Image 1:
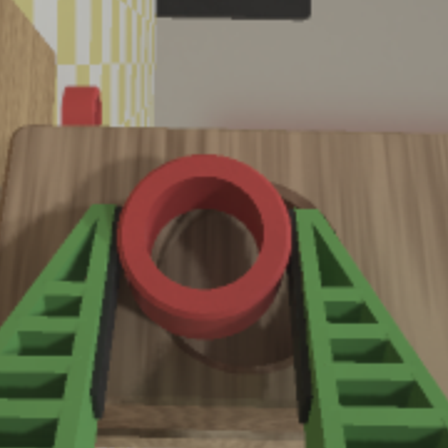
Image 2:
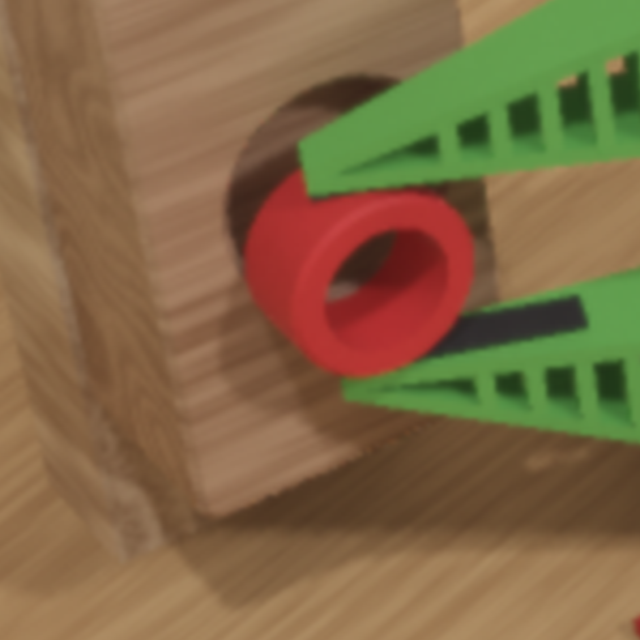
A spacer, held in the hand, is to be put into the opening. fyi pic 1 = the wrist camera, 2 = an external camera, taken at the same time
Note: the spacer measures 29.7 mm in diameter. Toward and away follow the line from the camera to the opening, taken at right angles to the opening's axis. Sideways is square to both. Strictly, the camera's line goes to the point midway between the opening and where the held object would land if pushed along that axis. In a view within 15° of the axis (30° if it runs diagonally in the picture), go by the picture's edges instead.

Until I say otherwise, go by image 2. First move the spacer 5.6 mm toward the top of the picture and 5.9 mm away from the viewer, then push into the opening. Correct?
Not yet. That move goes the wrong way. Move the spacer 5.6 mm toward the top of the picture and 5.9 mm toward the viewer. Then guide it straight in.
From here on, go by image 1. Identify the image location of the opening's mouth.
(247, 270)
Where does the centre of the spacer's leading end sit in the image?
(204, 259)
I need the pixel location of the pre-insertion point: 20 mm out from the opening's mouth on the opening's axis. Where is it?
(253, 234)
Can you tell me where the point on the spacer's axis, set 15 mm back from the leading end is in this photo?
(204, 232)
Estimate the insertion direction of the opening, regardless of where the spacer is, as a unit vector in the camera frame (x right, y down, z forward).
[-0.01, 0.46, 0.89]
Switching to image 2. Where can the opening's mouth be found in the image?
(338, 190)
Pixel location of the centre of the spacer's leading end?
(336, 240)
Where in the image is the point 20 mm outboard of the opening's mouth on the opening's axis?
(405, 251)
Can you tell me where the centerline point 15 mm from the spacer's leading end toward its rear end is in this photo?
(385, 287)
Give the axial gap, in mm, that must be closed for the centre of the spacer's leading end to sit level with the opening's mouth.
0.3 mm
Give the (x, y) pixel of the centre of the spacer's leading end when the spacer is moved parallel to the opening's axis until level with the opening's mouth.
(335, 239)
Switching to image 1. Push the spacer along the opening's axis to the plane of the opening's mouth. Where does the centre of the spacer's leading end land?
(204, 259)
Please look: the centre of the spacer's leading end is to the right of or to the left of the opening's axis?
Left
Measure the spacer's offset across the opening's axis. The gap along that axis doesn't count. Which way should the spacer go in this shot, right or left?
It should go right.
